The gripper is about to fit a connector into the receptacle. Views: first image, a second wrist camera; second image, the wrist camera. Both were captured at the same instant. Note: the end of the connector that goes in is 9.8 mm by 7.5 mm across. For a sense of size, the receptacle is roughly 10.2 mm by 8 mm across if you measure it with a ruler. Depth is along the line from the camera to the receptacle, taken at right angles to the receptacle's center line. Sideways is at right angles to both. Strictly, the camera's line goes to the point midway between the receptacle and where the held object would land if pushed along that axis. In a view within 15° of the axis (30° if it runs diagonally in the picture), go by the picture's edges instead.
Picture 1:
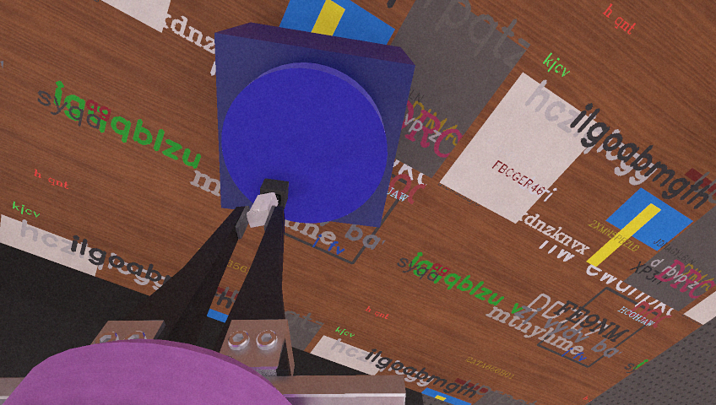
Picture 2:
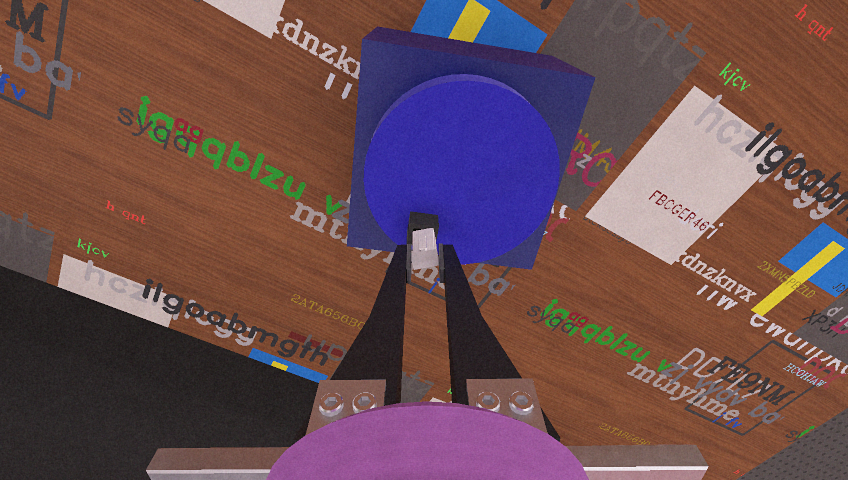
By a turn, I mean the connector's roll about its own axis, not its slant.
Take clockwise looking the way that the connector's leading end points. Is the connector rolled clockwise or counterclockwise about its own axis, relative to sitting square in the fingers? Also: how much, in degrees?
Counterclockwise, 10.8°
